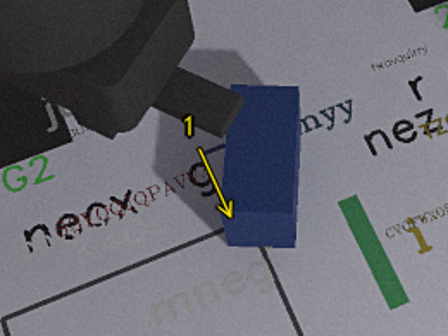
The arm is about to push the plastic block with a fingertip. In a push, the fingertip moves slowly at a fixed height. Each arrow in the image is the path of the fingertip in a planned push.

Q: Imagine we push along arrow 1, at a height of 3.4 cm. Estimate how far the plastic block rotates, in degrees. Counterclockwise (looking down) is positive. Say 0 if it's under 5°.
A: 17
